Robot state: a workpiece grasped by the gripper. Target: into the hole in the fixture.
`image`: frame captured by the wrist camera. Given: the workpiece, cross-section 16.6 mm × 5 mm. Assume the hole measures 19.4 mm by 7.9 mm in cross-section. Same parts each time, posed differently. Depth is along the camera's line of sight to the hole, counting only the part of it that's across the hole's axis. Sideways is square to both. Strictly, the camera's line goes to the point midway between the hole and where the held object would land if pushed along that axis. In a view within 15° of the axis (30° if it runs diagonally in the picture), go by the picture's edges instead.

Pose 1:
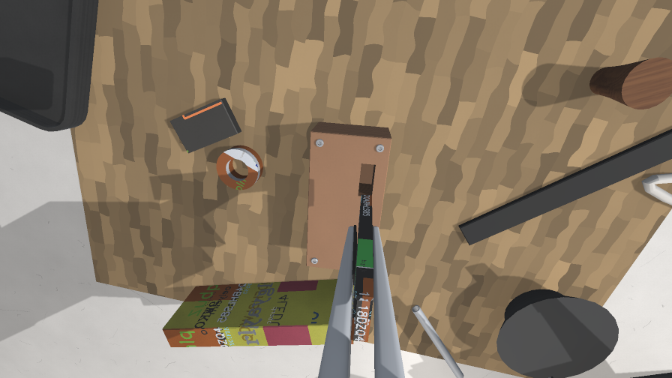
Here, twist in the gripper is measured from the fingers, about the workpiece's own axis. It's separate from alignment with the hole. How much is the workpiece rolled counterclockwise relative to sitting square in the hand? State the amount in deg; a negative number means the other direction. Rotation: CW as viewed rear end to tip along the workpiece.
-6

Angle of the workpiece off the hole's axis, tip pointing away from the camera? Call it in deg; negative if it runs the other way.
-1

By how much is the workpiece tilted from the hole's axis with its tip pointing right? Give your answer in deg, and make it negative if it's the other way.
0
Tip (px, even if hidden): (365, 210)
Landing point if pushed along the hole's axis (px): (365, 188)

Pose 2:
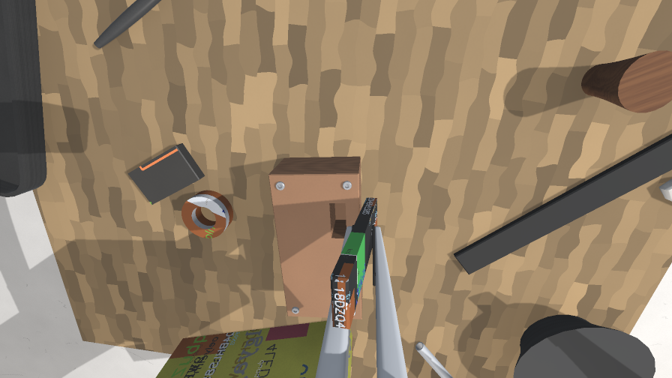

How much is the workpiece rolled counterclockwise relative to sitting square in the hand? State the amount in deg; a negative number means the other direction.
0

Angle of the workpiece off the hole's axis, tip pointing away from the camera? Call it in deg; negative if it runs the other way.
+3

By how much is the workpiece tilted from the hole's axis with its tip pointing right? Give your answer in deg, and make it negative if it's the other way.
+8
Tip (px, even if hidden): (372, 213)
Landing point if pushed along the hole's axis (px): (372, 212)

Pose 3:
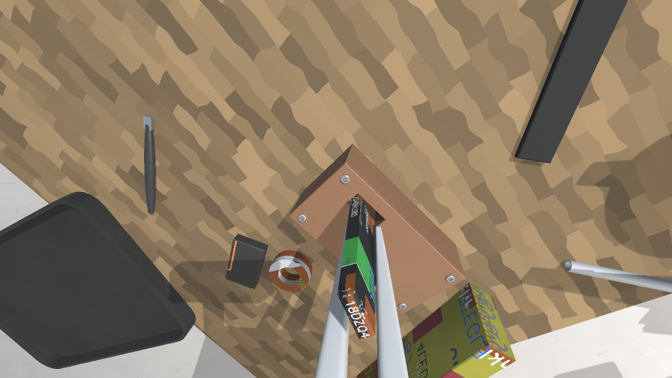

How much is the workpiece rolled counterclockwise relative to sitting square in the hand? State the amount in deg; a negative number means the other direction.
+19

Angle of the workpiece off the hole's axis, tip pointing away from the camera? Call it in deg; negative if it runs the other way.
+5

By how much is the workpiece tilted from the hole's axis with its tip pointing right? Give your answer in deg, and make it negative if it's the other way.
-3
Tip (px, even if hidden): (362, 210)
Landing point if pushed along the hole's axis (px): (362, 208)

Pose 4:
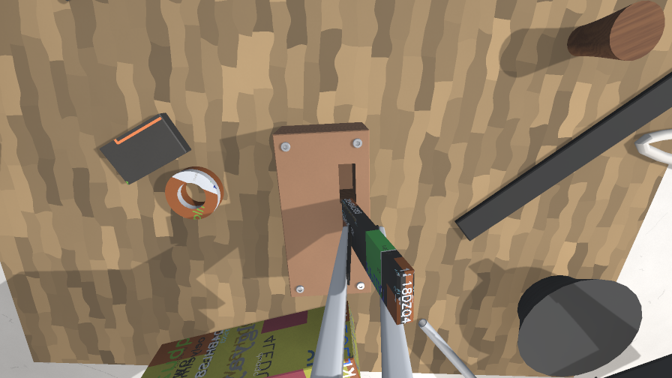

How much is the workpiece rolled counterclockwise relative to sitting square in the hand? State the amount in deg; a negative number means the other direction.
+1

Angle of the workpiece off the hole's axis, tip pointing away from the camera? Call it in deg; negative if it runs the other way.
+2

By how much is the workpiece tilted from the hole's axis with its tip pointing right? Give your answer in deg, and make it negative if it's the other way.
-11
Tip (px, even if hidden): (347, 214)
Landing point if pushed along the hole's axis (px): (346, 213)

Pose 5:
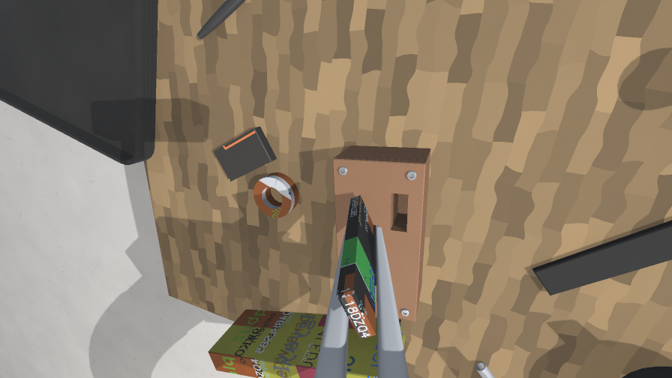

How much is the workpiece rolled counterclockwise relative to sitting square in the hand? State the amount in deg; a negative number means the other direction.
+21

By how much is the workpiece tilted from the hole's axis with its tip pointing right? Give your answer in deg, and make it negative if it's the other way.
-14
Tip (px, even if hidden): (362, 210)
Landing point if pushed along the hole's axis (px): (364, 208)
